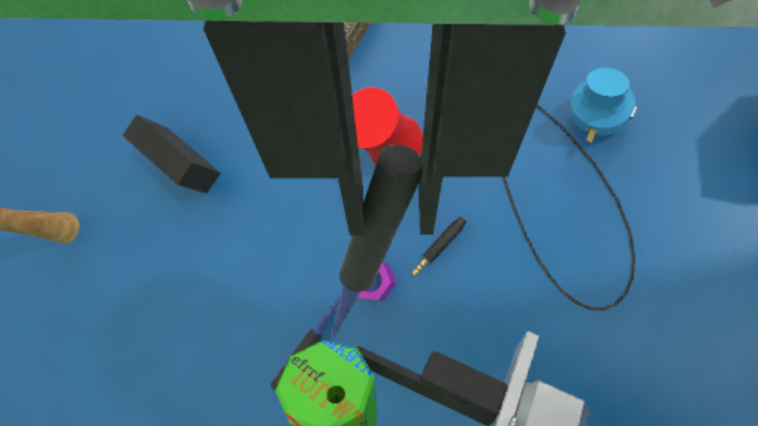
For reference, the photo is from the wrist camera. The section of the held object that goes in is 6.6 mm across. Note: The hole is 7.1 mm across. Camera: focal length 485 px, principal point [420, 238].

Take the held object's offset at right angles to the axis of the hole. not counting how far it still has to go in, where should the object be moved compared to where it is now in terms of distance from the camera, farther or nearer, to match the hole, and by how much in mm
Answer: nearer, 11.6 mm
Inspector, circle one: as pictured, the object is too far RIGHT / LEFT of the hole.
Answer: Right
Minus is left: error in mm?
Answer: 3.6 mm
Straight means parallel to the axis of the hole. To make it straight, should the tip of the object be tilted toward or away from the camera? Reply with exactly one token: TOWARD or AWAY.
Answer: TOWARD
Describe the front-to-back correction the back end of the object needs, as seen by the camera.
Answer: Leaning away from the camera
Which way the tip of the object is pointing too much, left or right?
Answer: It points too much to the left.
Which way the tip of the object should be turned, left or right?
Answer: It should be turned to the right.
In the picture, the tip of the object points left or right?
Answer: left
